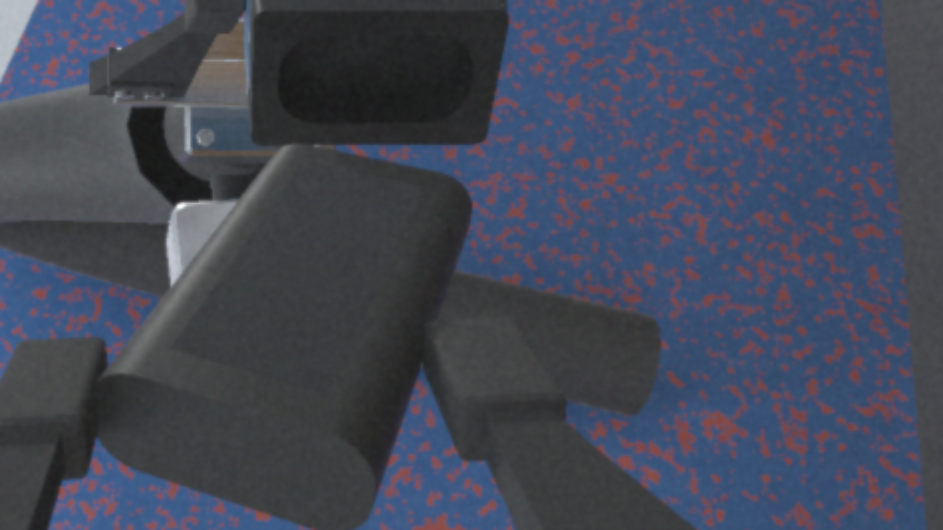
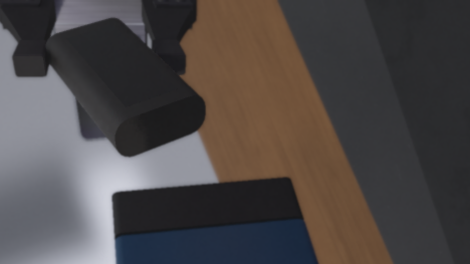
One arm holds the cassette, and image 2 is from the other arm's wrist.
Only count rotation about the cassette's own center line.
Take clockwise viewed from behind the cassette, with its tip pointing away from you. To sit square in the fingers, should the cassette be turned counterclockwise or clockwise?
counterclockwise
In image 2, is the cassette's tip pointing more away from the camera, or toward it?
toward
